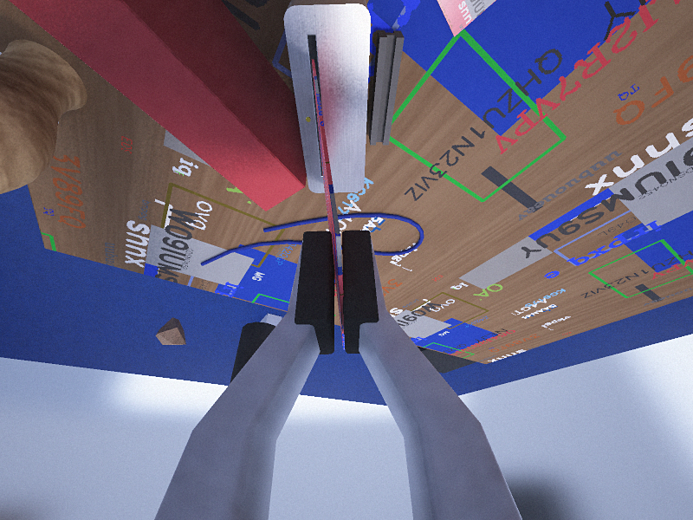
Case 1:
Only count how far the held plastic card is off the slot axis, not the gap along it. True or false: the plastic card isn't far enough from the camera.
False
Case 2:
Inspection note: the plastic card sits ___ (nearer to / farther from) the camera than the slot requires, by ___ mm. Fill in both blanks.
Farther from, 6 mm
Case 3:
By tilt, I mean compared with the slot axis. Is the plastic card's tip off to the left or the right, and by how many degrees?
The left, 6°
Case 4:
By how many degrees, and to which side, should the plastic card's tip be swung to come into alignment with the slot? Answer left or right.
6 degrees, right
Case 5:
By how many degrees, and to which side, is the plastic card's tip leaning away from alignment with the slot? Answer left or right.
6 degrees, left
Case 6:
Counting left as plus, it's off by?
-1 mm
